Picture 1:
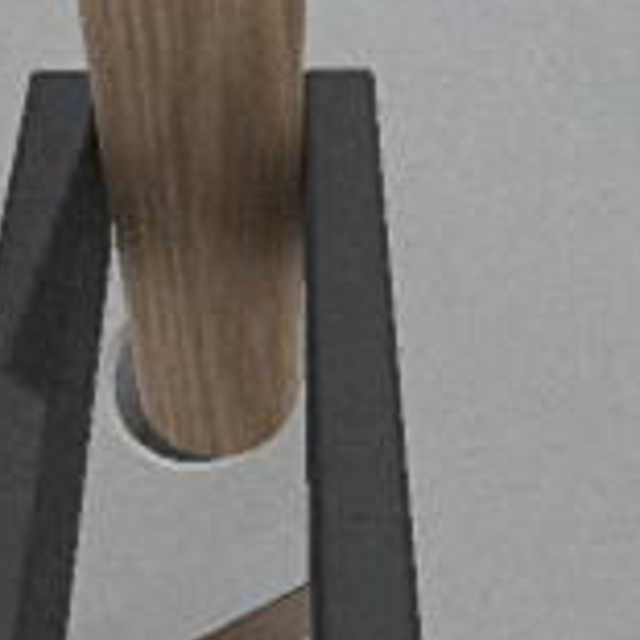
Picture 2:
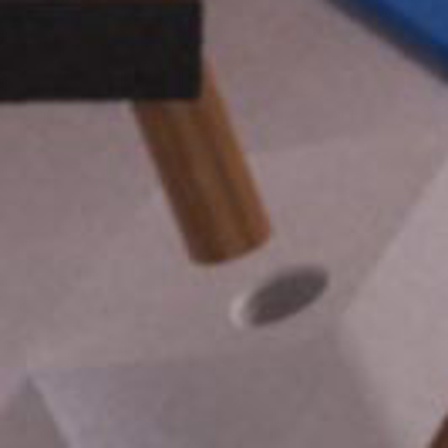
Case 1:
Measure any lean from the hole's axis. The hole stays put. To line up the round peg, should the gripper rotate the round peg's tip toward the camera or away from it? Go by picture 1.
Rotate the tip 6° away from the camera.
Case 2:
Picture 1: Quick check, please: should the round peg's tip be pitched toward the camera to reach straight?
No
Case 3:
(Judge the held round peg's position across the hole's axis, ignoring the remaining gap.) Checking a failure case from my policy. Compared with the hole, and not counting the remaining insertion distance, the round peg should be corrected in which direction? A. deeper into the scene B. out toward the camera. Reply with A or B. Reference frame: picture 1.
A
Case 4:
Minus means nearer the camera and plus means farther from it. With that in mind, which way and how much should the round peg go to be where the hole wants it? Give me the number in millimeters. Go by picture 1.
+4 mm
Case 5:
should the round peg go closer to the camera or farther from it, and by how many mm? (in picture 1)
farther from the camera, 4 mm
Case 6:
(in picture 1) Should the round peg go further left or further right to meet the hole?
left
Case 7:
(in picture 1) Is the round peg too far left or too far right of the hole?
right
